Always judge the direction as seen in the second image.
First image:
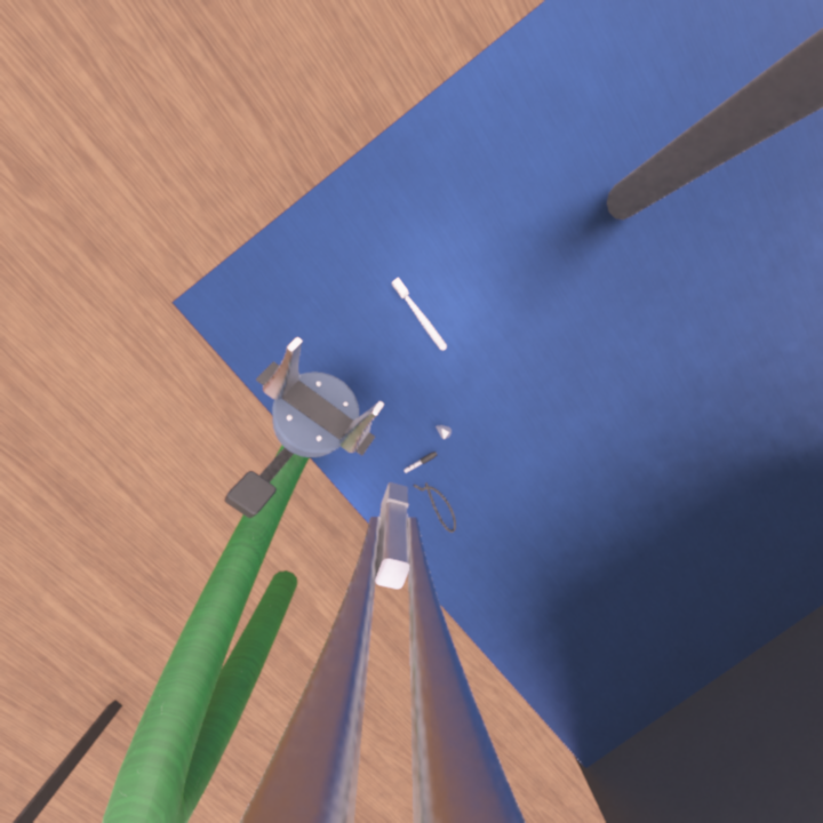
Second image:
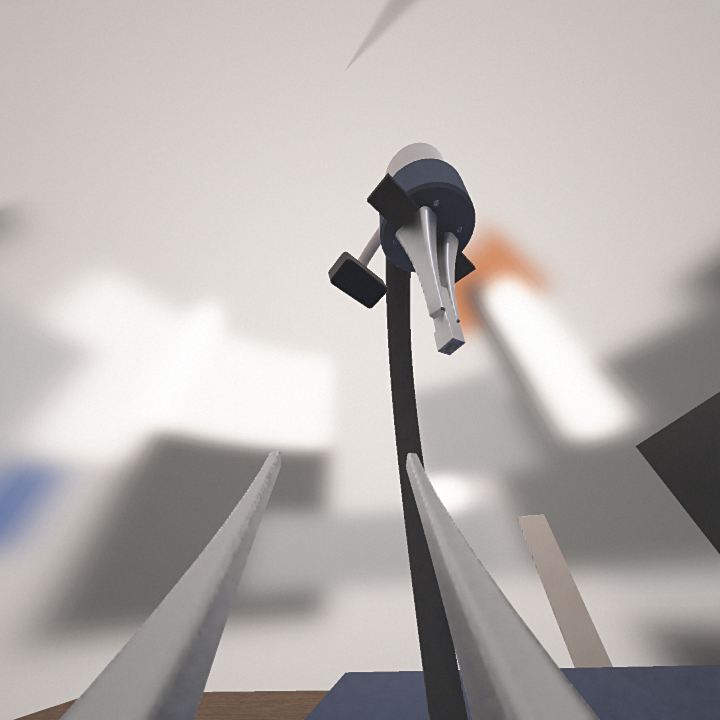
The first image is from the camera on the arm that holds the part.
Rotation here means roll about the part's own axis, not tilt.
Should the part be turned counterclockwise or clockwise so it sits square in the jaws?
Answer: clockwise
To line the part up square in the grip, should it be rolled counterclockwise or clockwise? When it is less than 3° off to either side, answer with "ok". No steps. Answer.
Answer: clockwise
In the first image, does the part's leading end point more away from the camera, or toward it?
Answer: away
